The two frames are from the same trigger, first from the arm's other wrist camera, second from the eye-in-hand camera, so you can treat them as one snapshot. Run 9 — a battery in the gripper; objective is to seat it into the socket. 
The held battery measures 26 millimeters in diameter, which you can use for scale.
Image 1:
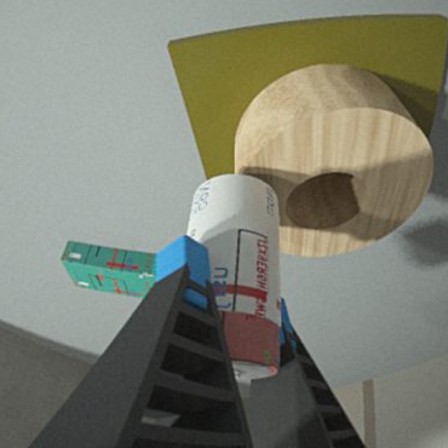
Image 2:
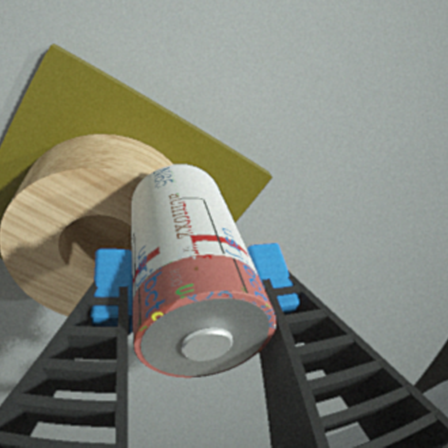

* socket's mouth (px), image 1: (326, 203)
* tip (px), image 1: (235, 203)
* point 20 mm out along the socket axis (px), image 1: (337, 255)
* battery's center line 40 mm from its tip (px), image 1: (224, 330)
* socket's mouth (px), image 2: (100, 250)
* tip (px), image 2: (175, 204)
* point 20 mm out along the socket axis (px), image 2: (95, 293)
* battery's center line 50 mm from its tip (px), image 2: (206, 342)
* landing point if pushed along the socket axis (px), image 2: (174, 197)
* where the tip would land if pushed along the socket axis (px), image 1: (235, 194)
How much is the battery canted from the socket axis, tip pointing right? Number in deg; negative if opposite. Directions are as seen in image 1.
2
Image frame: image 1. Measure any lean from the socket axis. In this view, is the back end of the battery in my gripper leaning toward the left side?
Yes
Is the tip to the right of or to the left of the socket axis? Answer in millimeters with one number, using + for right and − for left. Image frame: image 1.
-29
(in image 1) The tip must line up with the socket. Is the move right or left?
right
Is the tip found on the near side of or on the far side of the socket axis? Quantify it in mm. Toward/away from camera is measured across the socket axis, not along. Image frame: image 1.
near side, 11 mm
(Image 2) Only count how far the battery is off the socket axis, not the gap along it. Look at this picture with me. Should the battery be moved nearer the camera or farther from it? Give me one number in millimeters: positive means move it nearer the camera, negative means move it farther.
-21 mm
